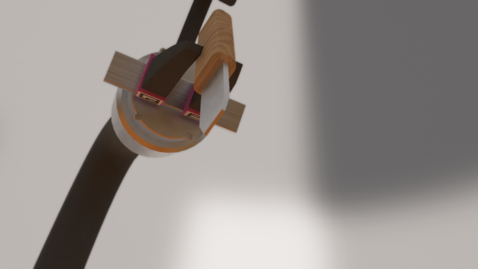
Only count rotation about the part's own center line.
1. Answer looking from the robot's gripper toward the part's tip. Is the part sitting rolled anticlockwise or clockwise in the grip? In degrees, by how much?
anticlockwise, 8.6°
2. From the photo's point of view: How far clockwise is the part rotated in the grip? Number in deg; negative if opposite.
8.6
